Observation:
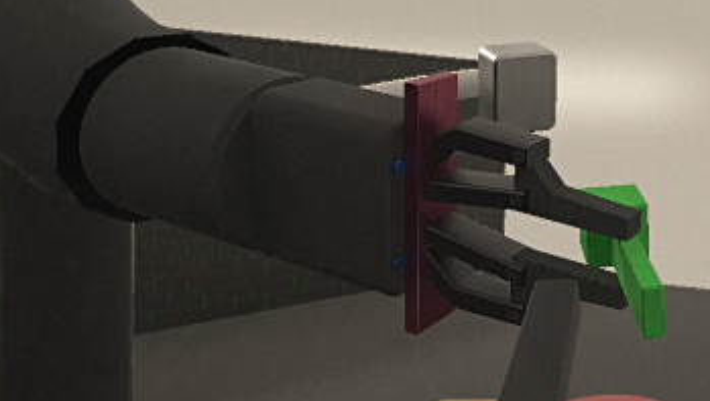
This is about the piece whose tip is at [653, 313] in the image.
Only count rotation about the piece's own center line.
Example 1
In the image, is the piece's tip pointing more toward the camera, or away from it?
Toward

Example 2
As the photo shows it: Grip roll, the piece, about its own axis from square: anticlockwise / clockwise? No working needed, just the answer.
Anticlockwise

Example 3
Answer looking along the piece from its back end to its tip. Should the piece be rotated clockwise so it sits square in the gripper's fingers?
No
